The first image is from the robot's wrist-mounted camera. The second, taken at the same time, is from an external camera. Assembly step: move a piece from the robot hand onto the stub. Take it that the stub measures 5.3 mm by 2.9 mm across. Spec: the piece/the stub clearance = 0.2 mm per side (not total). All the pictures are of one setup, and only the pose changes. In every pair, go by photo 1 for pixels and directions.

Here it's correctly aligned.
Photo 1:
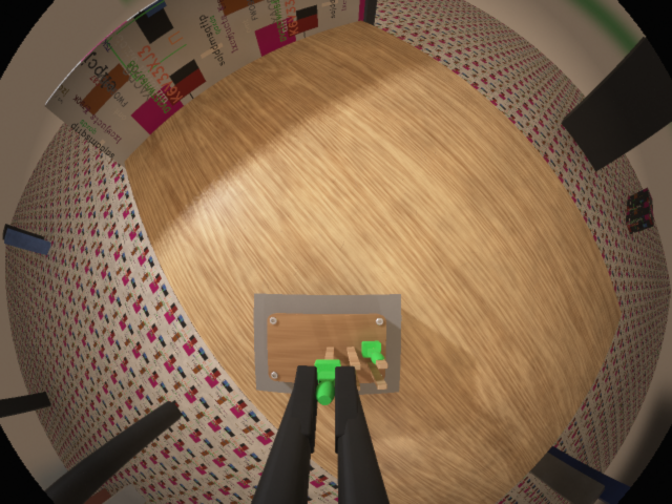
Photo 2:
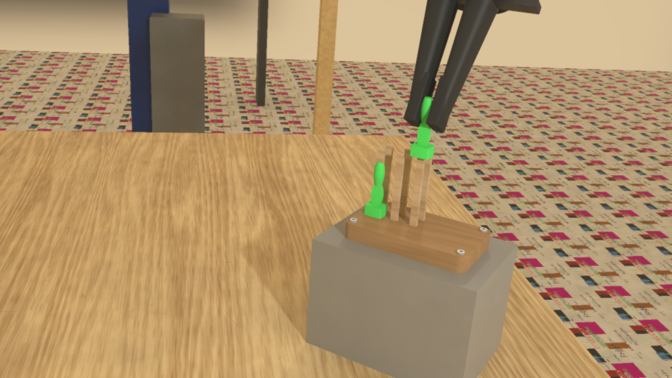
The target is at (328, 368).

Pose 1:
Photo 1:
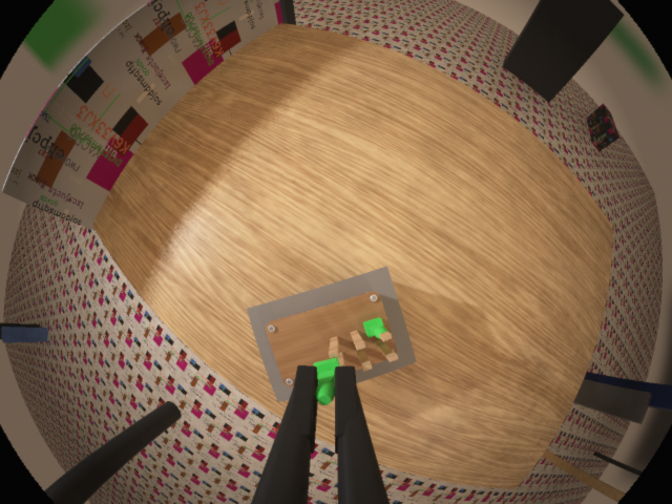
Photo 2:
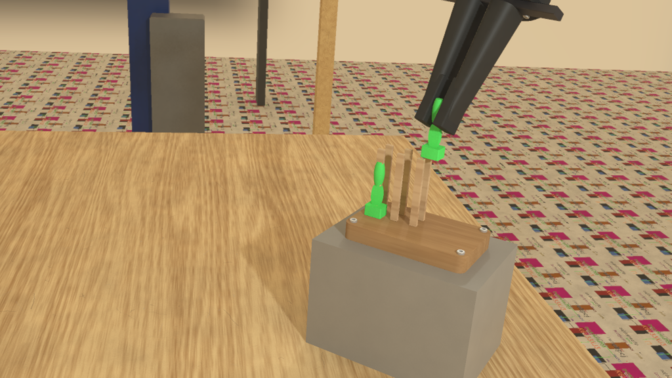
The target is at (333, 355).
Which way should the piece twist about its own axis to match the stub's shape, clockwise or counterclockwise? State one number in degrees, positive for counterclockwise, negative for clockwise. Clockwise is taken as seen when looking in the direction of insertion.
2
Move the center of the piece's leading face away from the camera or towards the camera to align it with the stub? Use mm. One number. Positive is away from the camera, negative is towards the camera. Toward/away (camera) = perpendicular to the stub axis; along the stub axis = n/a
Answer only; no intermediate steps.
-8
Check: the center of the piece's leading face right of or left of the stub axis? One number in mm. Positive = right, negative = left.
-3
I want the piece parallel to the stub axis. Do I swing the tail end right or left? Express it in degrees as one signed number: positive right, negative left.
0

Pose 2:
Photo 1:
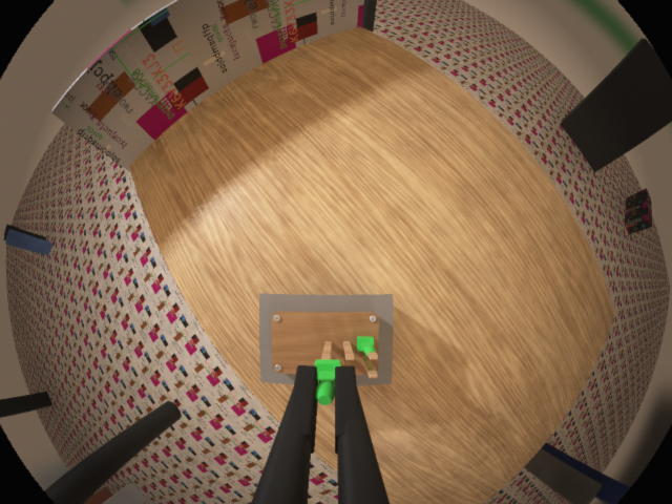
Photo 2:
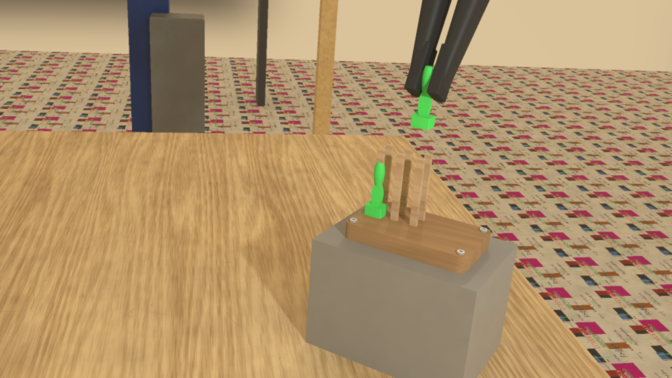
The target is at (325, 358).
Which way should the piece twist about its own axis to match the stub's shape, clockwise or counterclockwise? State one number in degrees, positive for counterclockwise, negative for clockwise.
0
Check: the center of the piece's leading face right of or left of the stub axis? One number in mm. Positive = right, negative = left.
2
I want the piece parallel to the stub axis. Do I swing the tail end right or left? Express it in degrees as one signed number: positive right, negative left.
0
